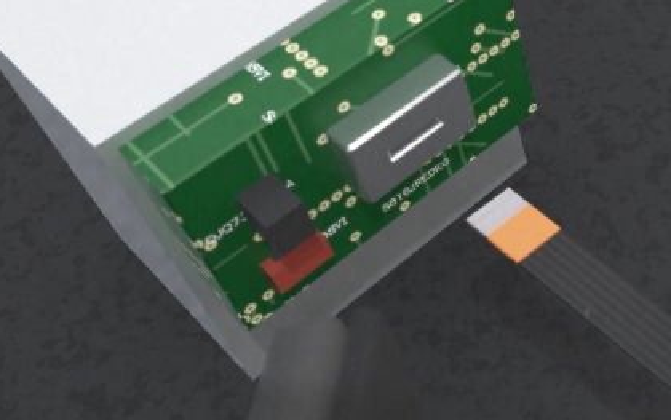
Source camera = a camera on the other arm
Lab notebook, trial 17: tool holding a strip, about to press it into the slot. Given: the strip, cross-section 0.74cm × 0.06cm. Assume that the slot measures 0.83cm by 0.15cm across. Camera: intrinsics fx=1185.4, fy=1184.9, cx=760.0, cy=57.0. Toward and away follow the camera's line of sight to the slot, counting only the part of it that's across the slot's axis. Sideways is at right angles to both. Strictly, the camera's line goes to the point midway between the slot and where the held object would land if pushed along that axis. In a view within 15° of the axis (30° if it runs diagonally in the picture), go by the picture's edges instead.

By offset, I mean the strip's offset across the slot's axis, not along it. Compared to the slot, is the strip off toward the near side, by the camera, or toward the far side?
Toward the far side, 2.5 mm.
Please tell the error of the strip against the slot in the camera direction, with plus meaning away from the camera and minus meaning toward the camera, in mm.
+2.5 mm
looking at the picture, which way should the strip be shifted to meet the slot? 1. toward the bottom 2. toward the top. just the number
2
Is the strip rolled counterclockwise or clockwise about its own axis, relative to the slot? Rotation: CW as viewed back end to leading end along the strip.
clockwise
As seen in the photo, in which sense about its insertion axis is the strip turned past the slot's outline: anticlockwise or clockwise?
clockwise
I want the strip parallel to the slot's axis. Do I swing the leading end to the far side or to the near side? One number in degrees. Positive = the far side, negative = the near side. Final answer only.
2
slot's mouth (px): [416, 137]
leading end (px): [487, 204]
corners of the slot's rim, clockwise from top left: [390, 152], [439, 116], [441, 123], [393, 159]
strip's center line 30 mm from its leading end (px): [651, 336]
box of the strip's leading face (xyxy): [465, 187, 509, 222]
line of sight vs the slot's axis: 52°
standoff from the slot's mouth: 14.3 mm
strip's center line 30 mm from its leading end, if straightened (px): [647, 336]
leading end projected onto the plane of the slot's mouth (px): [421, 149]
